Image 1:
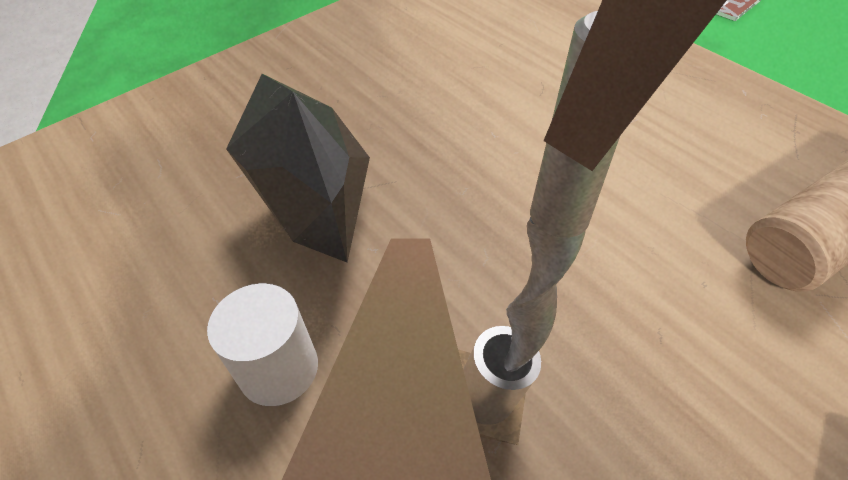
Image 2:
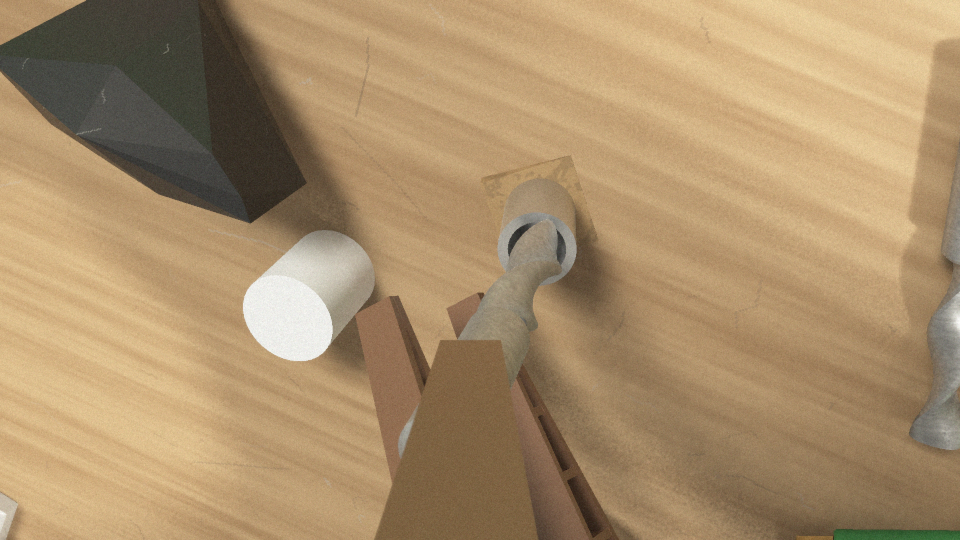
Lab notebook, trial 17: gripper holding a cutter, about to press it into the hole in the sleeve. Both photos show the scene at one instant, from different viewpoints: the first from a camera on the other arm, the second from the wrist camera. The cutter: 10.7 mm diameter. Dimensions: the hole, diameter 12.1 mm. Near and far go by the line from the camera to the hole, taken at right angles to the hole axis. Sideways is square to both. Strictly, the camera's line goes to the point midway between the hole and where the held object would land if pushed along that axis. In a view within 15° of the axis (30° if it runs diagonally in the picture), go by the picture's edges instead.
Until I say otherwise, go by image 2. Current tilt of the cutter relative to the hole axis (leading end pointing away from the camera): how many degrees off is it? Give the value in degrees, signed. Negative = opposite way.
1
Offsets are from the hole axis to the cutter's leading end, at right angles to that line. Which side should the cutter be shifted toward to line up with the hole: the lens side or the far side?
the far side
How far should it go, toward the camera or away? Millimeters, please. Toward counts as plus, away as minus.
-1.8 mm
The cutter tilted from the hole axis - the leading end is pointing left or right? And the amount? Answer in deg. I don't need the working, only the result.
9 degrees right
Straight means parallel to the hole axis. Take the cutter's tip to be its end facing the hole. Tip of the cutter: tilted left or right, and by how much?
Right by 9°
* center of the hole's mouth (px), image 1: (507, 356)
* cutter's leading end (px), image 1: (518, 355)
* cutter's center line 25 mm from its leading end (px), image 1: (537, 290)
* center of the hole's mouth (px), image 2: (536, 249)
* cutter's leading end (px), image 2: (546, 243)
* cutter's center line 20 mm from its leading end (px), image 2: (528, 278)
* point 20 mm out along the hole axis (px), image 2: (533, 288)
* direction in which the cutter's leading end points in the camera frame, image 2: [0.22, -0.35, 0.91]
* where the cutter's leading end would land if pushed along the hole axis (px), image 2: (546, 242)
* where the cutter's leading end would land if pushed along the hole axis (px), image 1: (517, 356)
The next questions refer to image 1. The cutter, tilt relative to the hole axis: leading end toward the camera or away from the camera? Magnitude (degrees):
2 degrees toward
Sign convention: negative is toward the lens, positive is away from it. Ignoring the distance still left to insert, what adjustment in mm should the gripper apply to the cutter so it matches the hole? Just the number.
-1.7
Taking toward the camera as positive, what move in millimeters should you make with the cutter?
1.7 mm
